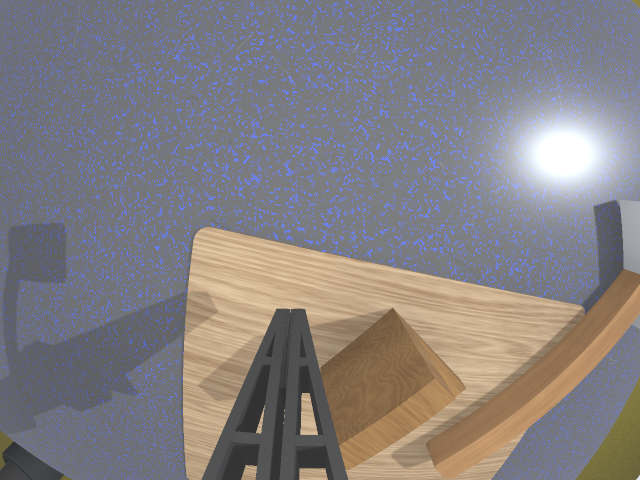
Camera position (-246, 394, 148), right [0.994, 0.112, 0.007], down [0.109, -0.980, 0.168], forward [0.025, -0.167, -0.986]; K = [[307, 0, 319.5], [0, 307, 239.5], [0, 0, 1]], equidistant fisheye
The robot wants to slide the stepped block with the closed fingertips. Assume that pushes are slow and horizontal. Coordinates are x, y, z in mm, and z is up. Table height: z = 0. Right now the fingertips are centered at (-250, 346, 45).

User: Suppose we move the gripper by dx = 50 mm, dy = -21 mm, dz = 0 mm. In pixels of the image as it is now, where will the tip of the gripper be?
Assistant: (409, 375)

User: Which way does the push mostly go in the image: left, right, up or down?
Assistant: right

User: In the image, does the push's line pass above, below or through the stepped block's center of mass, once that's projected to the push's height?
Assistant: Above it

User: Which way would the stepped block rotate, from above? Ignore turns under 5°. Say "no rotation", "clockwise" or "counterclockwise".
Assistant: clockwise
